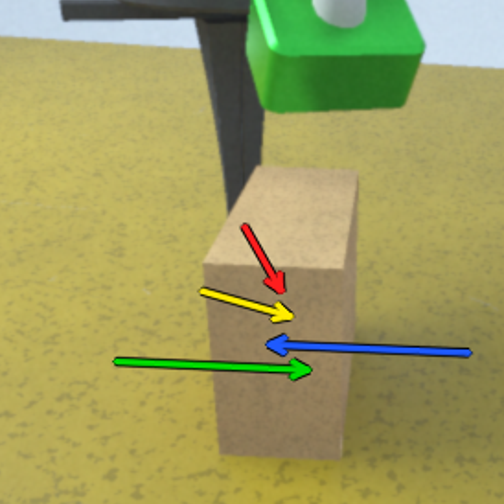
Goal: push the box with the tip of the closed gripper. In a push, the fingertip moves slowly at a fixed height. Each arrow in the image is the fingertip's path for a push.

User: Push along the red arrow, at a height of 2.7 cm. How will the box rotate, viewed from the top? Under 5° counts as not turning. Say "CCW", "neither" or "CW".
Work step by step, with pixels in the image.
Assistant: The push goes from [244, 226] to [280, 290].
In the image, it goes mostly down.
The center of mass is at [295, 300]. Projected to the push's height, it's at [295, 315].
The push's line passes through the center of mass.
Pushing down, through the center of mass, slides it with almost no turn.
Answer: neither
